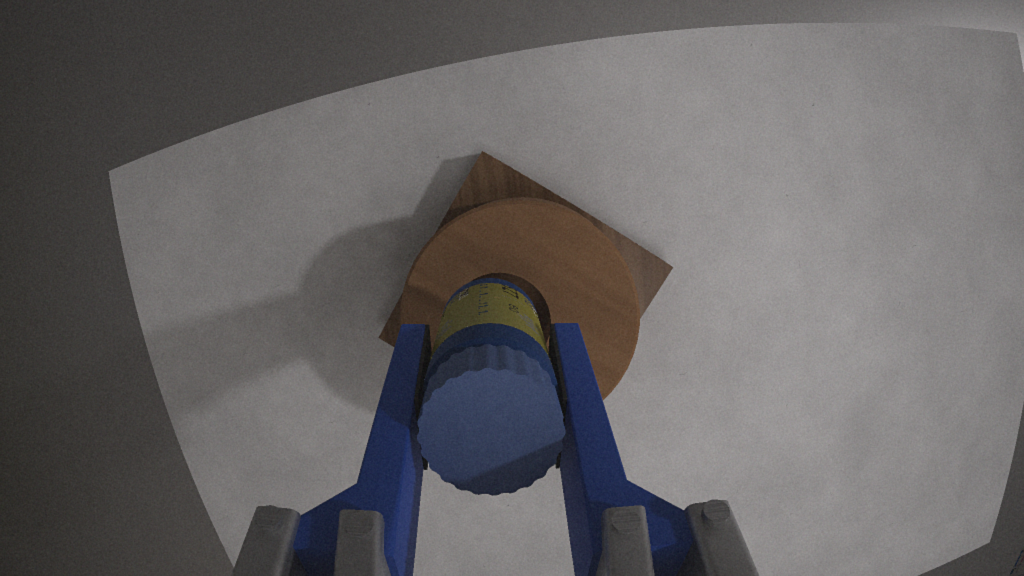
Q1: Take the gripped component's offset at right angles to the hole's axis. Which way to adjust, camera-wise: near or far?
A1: Far.
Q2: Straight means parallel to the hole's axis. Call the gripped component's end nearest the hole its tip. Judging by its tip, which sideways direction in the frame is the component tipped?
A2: Left
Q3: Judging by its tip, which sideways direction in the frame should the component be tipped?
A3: Right
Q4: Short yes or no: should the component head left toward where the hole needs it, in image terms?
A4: No
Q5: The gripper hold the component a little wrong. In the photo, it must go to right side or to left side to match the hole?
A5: Right side
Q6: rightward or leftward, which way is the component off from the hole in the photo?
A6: leftward
